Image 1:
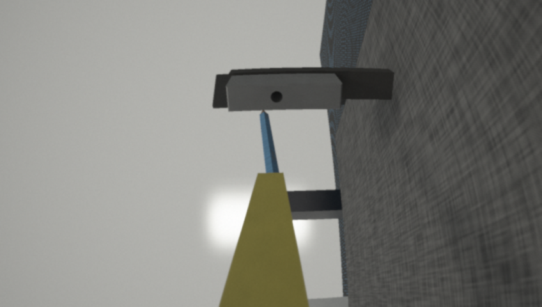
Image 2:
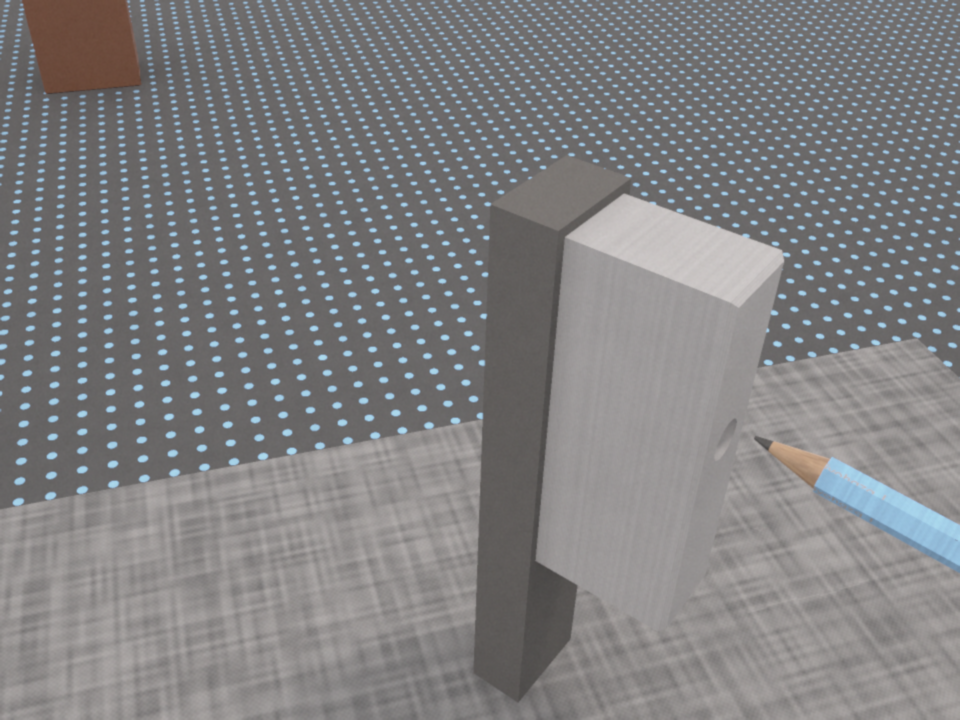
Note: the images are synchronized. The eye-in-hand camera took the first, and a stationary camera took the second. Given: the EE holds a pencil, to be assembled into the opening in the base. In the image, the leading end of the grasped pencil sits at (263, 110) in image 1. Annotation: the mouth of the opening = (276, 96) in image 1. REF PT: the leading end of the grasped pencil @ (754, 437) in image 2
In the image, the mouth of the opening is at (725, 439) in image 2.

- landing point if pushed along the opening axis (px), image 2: (717, 420)

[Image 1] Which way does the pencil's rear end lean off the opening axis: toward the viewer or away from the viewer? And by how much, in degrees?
away, 0.1 degrees

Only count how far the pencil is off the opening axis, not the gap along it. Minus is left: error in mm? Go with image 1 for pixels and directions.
-11.1 mm
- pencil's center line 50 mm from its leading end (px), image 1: (266, 134)

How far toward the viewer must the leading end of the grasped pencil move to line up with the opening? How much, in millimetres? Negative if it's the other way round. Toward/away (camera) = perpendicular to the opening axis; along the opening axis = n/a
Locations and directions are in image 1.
9.7

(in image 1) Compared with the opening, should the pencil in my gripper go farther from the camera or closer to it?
It should go closer to the camera.
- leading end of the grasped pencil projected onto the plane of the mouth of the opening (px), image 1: (263, 106)

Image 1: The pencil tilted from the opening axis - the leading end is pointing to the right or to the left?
left

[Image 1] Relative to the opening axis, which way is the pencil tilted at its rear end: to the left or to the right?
right
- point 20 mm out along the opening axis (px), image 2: (810, 478)
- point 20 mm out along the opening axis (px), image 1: (276, 104)
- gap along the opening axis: 8.6 mm
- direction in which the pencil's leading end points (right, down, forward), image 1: [-0.08, -0.48, 0.87]
